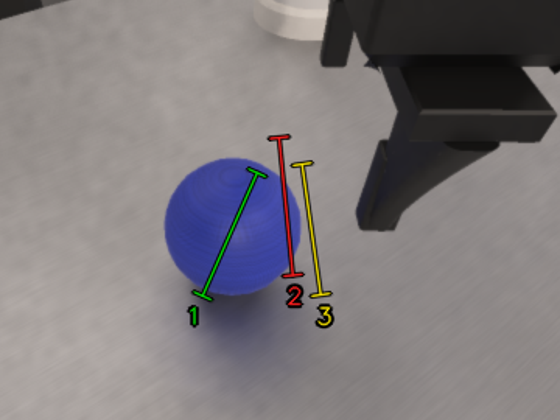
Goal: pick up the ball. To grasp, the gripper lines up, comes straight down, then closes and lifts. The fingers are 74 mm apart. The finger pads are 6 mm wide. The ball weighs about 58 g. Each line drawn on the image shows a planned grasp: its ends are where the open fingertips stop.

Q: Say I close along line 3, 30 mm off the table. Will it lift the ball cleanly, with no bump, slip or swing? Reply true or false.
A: false
